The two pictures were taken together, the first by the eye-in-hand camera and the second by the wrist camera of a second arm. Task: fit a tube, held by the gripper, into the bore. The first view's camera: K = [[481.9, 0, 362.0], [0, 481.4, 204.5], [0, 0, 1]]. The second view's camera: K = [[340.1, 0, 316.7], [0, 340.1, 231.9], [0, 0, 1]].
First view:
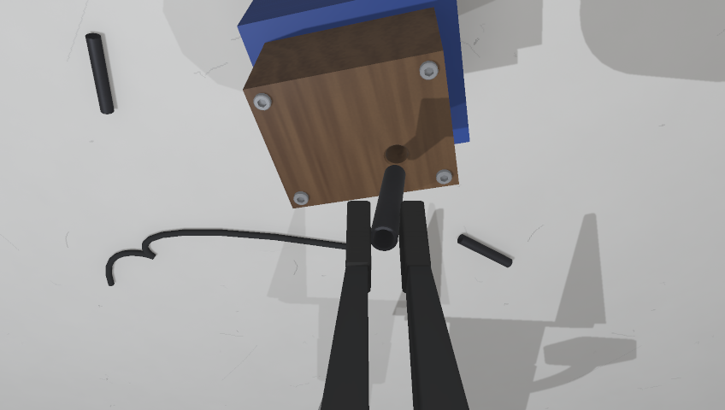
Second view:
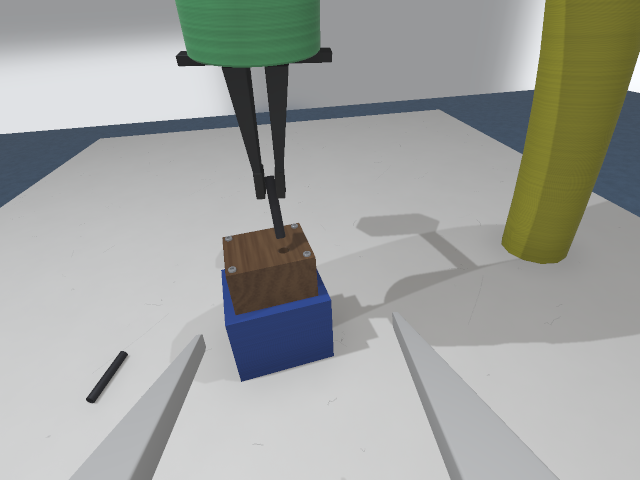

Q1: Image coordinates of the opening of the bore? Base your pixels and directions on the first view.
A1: (396, 155)
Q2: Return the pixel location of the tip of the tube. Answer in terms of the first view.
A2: (394, 174)
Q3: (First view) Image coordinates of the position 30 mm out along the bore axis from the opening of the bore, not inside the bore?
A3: (398, 207)
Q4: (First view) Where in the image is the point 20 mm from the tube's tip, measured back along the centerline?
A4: (390, 196)
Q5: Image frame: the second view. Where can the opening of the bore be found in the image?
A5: (283, 249)
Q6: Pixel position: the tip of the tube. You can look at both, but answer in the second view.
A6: (280, 237)
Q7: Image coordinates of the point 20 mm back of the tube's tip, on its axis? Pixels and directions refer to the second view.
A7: (276, 213)
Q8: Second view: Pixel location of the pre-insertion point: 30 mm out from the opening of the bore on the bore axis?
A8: (279, 218)
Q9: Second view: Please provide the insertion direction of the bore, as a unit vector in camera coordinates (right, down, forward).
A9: [0.06, 0.84, 0.54]
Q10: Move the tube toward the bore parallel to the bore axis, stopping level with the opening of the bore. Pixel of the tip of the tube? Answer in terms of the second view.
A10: (282, 249)
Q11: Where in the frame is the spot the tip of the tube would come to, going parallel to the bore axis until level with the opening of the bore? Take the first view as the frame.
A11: (394, 155)
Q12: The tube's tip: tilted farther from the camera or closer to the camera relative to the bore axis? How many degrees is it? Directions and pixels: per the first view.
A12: 17° farther
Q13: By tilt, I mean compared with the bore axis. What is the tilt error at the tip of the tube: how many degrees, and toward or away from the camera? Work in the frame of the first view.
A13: 17° away from the camera
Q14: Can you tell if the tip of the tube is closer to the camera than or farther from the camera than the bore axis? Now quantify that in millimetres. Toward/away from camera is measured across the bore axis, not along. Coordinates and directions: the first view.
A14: 0.2 mm closer
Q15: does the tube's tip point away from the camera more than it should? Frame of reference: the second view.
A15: no
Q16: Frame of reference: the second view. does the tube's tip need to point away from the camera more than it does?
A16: yes
